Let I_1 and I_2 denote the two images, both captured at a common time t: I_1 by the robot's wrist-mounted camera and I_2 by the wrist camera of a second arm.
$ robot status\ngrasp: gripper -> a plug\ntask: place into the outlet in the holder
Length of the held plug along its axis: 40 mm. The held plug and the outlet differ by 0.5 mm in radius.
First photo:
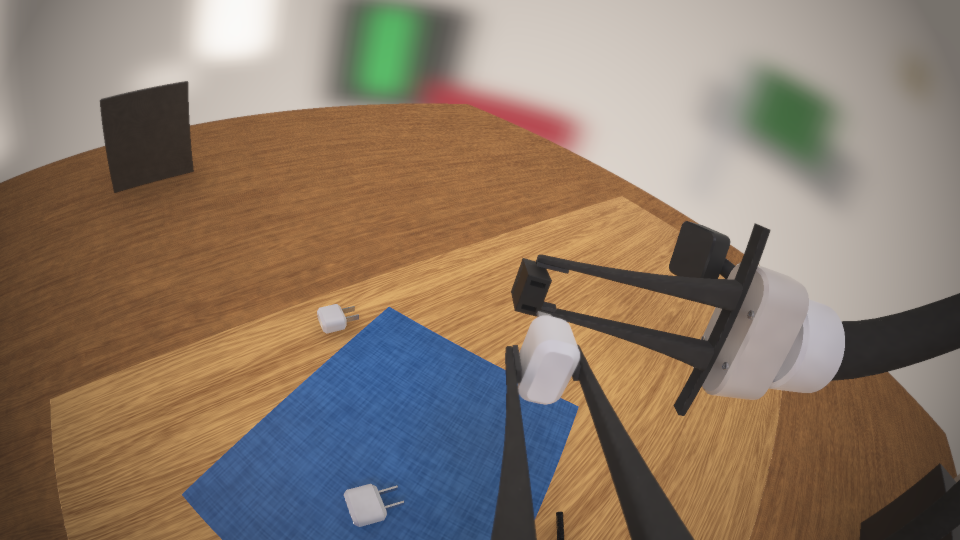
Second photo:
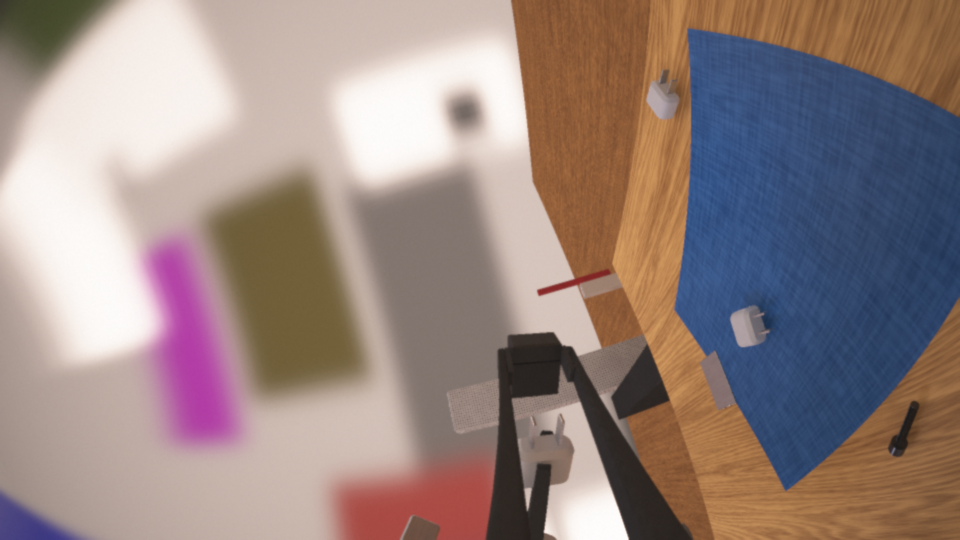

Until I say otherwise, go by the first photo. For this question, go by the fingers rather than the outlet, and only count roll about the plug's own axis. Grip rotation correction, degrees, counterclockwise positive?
+17°

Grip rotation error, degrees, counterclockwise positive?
-17°

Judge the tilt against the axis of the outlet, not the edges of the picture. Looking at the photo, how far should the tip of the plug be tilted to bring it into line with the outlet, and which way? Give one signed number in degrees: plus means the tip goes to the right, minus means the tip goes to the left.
-2°

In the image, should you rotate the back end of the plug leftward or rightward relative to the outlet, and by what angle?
Rightward, 2°

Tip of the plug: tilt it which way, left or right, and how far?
2° to the left

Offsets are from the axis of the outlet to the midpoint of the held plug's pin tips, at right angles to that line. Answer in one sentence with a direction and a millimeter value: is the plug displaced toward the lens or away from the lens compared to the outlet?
It is displaced 7.7 mm away from the lens.

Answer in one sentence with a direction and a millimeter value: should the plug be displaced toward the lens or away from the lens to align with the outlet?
It should be displaced 7.7 mm toward the lens.

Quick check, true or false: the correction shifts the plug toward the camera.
True

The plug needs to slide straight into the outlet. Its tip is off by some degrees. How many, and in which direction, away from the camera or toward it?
2 degrees, away from the camera.

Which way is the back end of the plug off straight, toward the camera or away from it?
Toward the camera, by 2°.
